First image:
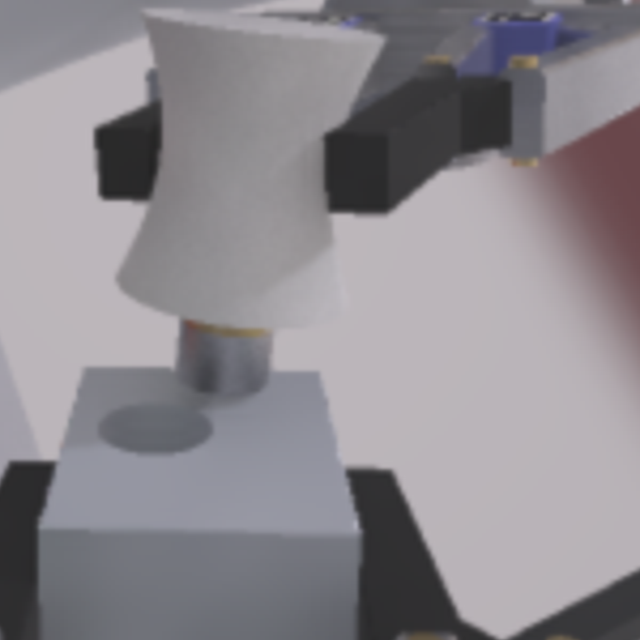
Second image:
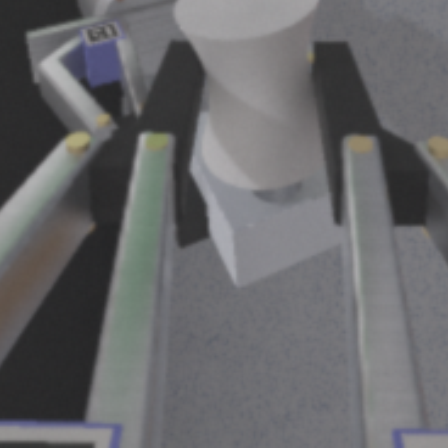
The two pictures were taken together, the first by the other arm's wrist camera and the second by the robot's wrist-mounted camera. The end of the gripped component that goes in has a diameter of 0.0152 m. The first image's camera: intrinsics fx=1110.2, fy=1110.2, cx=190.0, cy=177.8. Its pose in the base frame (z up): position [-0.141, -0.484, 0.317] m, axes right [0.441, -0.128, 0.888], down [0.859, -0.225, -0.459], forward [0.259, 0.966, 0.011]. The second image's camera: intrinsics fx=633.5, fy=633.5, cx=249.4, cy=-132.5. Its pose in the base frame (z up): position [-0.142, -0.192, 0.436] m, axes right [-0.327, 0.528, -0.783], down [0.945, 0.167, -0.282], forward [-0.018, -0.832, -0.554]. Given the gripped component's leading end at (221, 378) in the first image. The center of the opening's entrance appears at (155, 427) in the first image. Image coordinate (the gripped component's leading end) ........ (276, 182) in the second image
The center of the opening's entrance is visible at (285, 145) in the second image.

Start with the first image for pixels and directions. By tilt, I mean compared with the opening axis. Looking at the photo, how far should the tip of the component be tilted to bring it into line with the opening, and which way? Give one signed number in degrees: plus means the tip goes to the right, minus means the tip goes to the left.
5°
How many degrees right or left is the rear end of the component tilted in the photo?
5° right.
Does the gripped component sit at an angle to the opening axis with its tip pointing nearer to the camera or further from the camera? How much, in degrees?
nearer, 1°
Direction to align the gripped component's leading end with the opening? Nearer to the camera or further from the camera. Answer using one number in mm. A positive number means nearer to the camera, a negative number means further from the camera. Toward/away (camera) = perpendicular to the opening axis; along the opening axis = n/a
+14.3
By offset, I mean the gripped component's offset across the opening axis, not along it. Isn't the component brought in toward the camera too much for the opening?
No
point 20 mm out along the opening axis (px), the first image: (156, 299)
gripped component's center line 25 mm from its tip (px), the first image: (238, 228)
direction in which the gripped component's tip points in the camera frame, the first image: [-0.11, 0.97, 0.21]
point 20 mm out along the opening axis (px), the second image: (281, 87)
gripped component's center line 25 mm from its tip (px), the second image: (264, 105)
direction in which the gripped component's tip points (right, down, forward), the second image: [0.14, 0.95, 0.28]
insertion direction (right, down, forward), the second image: [0.07, 0.97, 0.24]
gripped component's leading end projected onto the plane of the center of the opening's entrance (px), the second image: (277, 187)
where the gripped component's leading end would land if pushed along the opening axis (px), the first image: (220, 389)
